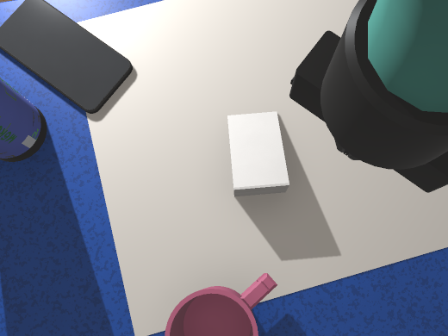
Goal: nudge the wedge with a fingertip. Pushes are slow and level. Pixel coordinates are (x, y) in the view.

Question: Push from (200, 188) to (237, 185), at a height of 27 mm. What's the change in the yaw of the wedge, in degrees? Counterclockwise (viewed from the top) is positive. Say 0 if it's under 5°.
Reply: 11
